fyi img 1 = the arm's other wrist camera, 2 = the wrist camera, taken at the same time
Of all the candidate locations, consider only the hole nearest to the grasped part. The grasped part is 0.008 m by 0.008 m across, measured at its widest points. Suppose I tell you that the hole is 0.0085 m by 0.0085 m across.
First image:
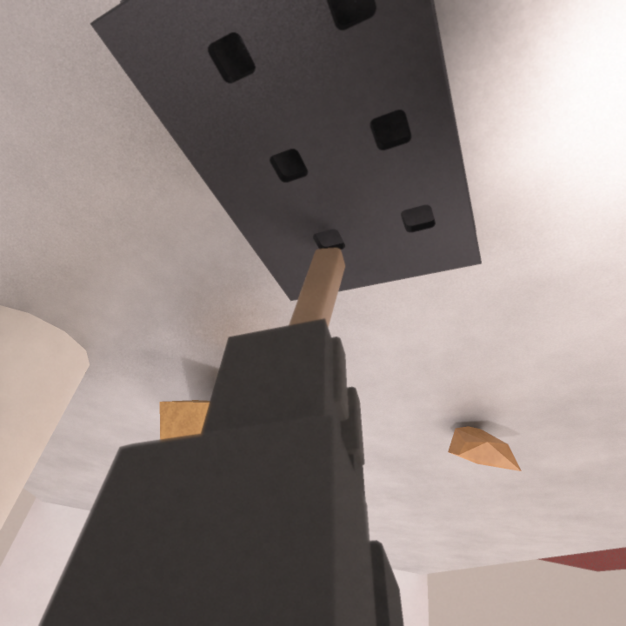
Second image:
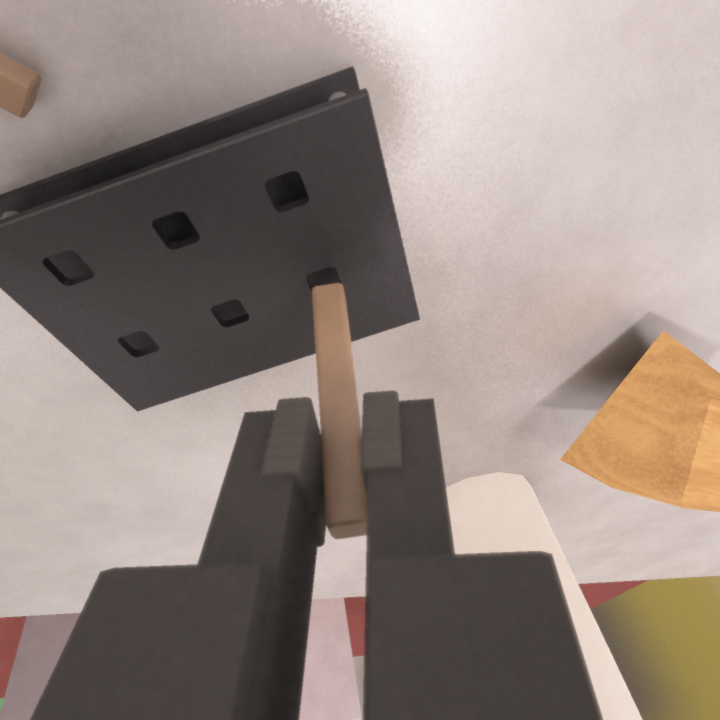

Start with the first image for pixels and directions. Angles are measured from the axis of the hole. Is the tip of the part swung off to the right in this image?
Yes.

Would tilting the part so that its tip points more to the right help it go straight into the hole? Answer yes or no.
no

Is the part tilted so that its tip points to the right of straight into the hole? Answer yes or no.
yes

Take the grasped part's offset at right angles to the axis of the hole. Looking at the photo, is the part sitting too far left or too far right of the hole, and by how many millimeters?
Too far right, 1.2 mm

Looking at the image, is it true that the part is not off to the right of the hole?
No

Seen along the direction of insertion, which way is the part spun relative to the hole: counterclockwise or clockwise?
It's spun clockwise.

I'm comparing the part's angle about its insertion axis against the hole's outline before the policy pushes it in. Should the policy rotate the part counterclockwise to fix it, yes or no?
Yes.

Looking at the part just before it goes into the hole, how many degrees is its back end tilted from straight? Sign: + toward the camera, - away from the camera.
+3.1°

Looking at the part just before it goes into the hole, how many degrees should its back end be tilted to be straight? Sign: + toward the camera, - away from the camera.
-3.1°
